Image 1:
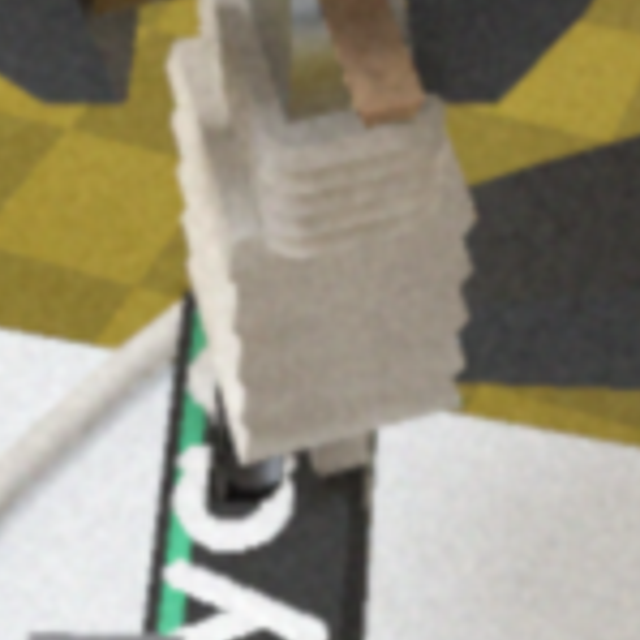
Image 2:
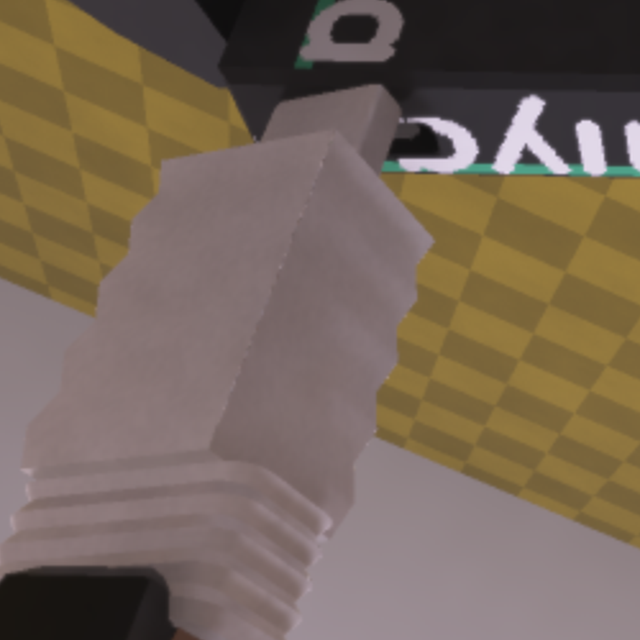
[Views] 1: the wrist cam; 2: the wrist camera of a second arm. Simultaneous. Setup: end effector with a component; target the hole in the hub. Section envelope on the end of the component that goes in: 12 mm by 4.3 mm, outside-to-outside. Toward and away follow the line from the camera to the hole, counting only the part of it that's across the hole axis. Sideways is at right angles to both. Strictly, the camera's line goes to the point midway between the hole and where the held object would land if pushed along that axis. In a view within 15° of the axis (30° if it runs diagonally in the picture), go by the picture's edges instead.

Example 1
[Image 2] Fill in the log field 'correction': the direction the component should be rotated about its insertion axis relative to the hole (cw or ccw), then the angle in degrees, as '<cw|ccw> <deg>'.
cw 19
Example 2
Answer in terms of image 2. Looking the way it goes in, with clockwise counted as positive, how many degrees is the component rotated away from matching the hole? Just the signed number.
-19
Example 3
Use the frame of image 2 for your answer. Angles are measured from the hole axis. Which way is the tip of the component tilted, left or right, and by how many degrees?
Right, 3 degrees
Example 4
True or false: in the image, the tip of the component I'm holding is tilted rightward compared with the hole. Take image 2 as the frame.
True
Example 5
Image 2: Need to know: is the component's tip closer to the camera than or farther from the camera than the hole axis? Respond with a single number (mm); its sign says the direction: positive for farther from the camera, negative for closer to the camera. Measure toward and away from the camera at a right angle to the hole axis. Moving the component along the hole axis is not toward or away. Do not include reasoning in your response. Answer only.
-5
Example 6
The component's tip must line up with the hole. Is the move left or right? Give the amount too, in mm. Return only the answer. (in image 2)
right, 4 mm
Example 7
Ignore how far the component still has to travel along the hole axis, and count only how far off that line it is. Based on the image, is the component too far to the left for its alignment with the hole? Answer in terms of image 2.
Yes
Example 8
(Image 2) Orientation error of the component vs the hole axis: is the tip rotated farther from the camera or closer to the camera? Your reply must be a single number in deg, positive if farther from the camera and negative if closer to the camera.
1
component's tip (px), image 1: (323, 406)
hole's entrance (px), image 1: (250, 423)
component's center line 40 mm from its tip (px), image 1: (317, 104)
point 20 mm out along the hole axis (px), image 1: (231, 298)
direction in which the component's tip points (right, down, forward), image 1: [-0.06, 0.64, 0.77]
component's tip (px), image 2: (340, 106)
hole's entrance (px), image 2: (369, 139)
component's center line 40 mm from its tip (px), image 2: (175, 516)
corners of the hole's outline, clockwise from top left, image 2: (296, 121), (430, 124), (440, 156), (310, 154)
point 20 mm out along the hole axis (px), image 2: (315, 319)
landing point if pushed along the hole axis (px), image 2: (341, 103)
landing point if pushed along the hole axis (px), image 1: (323, 409)
